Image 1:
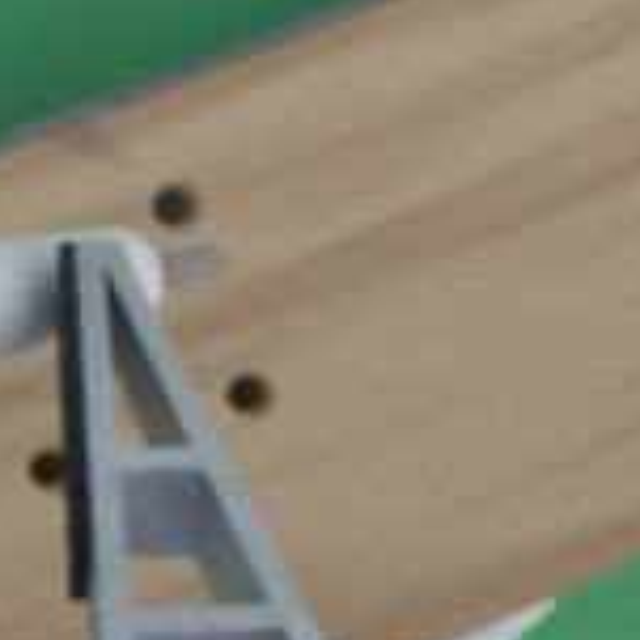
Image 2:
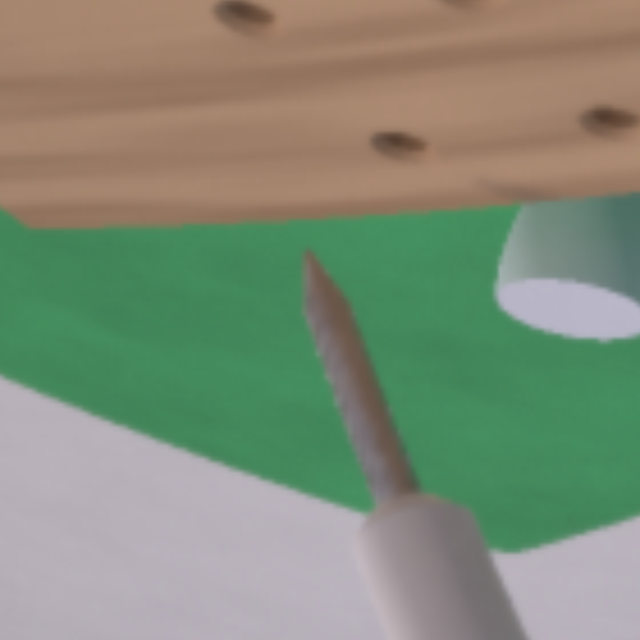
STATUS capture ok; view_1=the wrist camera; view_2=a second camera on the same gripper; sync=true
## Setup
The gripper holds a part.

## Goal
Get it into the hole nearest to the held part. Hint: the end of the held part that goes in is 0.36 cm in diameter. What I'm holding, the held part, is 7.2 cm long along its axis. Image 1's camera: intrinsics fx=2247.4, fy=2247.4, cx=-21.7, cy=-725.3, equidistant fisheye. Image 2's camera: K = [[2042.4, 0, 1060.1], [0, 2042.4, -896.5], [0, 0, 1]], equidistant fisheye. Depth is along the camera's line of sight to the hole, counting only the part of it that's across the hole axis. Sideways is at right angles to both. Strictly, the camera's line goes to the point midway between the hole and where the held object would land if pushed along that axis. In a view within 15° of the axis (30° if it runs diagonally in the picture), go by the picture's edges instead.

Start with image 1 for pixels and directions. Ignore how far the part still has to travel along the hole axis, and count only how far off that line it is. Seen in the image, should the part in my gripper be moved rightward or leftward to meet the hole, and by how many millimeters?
Leftward, 4.2 mm
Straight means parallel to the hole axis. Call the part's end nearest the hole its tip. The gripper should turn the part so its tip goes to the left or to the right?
So the tip goes to the left.
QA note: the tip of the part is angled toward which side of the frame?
Right
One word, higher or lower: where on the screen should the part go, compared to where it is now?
higher
